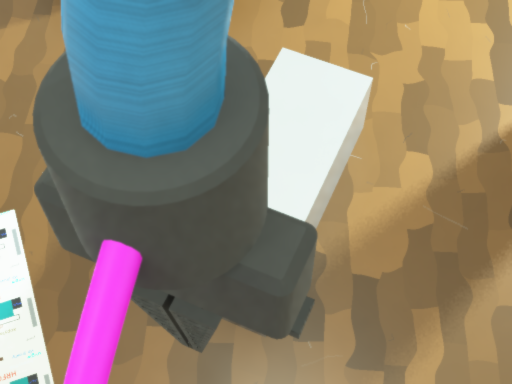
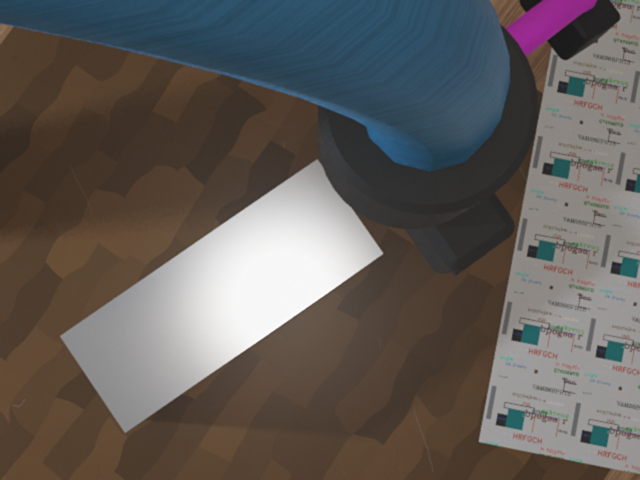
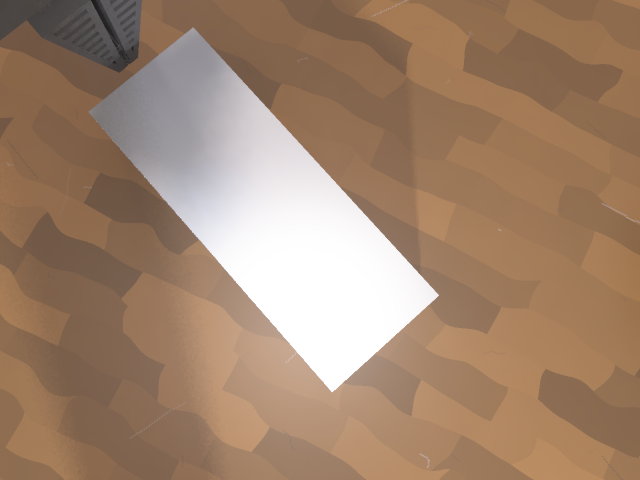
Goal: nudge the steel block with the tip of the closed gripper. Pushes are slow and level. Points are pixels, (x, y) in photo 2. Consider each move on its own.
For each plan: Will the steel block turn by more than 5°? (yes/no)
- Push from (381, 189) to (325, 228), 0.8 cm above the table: no
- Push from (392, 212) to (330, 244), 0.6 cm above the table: no
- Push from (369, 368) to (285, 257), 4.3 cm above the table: yes
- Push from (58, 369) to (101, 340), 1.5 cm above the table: no
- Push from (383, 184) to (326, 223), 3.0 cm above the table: no
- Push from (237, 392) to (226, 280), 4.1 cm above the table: no
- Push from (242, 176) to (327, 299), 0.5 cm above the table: yes
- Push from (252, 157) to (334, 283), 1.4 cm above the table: yes
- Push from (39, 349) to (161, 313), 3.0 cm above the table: no
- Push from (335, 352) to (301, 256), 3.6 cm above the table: yes
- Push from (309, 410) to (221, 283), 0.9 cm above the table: no
